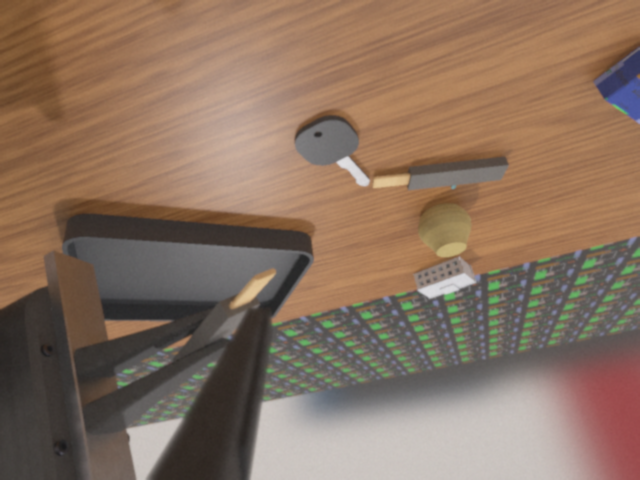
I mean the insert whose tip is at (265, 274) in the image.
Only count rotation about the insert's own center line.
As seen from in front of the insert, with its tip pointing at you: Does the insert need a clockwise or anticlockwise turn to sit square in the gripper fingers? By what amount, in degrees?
clockwise, 13 deg
